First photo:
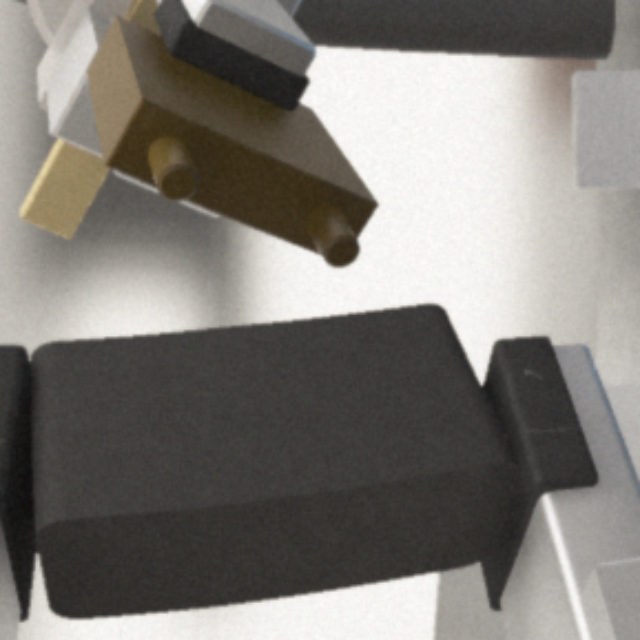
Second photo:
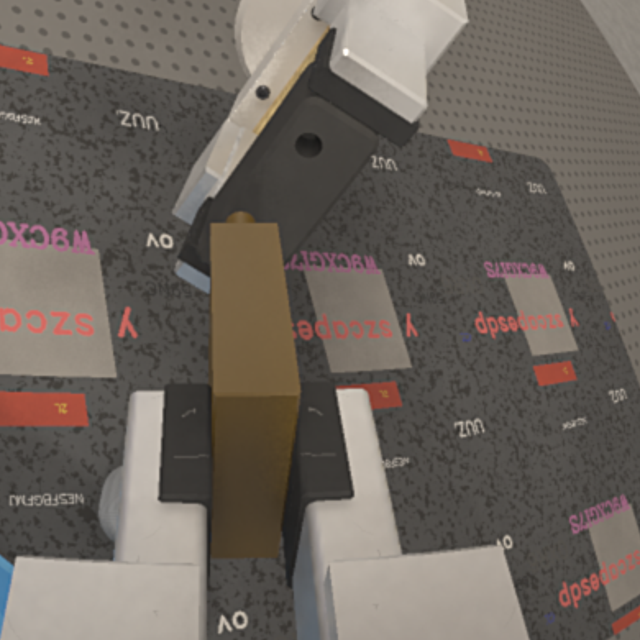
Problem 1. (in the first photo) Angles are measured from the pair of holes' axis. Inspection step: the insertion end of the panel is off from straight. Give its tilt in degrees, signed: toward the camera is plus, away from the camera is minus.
10°
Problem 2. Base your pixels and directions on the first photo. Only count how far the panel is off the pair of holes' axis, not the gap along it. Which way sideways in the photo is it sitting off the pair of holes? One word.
right
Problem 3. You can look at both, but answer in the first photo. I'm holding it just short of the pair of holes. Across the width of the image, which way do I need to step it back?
To the left.
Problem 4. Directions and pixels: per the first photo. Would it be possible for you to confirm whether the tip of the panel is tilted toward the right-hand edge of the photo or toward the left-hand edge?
It is tilted toward the right-hand edge.
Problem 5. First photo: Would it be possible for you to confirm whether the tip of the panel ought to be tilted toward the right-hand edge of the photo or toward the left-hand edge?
It ought to be tilted toward the left-hand edge.
